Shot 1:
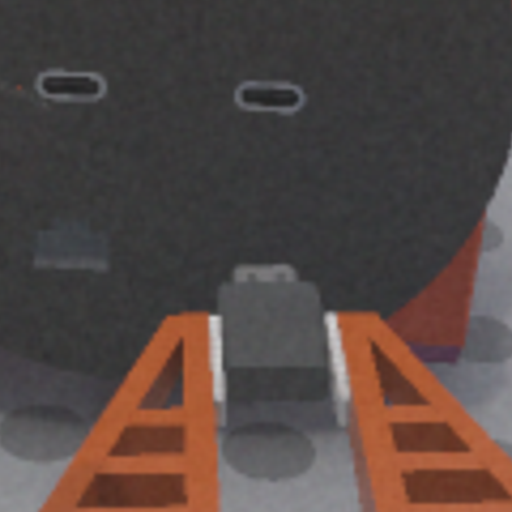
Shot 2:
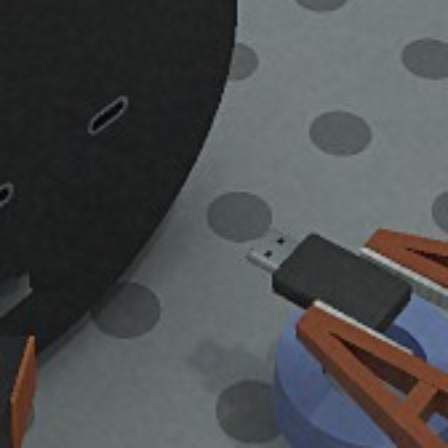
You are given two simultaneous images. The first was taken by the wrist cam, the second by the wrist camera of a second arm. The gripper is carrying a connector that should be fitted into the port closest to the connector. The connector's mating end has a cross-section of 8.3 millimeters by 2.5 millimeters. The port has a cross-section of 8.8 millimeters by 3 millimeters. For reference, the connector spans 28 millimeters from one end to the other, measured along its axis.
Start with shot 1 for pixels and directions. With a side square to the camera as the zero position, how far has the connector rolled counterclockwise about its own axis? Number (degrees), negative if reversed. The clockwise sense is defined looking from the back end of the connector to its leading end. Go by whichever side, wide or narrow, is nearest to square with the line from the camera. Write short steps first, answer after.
Across its leading end, its midline runs from [233, 273] to [295, 273]
Square to the camera, that would run from [233, 276] to [295, 269]
So it's rolled about 7° clockwise
Final answer: -7
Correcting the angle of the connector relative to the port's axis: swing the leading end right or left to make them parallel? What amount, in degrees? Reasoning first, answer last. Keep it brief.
Leading end at [264, 273]
20 mm back along its center line: [273, 350]
If it were straight, that would be at [262, 362]
The difference has a component of 10.7 px right
At about 8.24 px/mm, that's 10.7 / 8.24 = 1.3 mm
Its back end leans asin(1.3 / 20) = 4° that way, so its leading end points left
Final answer: right, 4 degrees
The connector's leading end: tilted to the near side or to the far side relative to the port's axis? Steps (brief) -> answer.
If it were straight, the connector would be seen about 33° from end-on
It's seen about 28° from end-on
Its back end leans 33 - 28 = 5° to the near side, so its leading end points to the far side
Final answer: far side
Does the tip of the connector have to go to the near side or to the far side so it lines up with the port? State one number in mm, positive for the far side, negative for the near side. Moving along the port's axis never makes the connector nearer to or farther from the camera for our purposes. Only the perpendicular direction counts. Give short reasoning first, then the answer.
Shot 1: leading end at [264, 273], port at [269, 97]
Shot 2: leading end at [259, 244], port at [108, 115]
Let g be the gap along the axis, d the offset away from shot 1's camera, and s the offset to the right in shot 1
s ≈ -0.4 mm
In shot 1 it looks 23.1 mm out along the axis: 0.45 g + 0.89 d = 23.1
In shot 2 it looks 35.3 mm out along the axis: 0.86 g + 0.43 d + 0.26 s = 35.3
Solving: g = 37.7 mm, d = 6.9 mm
Final answer: -6.9
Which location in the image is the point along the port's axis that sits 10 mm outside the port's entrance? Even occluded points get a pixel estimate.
[269, 128]
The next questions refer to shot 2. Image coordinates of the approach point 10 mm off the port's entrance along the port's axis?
[146, 141]
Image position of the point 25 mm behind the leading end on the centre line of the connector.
[378, 307]
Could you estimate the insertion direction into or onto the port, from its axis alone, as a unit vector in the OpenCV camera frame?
[-0.74, -0.52, 0.43]
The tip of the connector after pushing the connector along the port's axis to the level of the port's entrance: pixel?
[109, 140]
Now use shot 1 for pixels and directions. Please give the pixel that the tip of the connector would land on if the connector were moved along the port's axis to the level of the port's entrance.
[266, 138]
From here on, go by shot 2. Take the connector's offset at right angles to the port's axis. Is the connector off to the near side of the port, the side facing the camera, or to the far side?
far
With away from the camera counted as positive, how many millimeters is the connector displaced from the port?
5.8 mm
